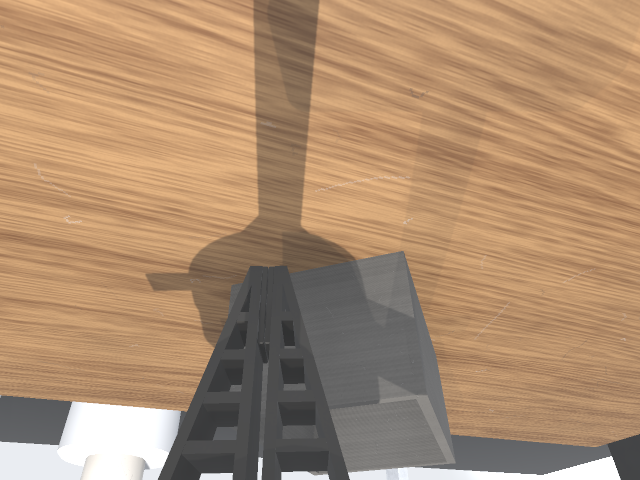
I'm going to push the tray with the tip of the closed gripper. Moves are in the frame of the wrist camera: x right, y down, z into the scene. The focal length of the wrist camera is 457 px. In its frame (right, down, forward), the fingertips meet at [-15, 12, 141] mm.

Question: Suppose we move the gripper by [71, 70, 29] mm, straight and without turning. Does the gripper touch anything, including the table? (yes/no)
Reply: yes

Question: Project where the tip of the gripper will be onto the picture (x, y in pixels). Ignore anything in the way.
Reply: [470, 460]
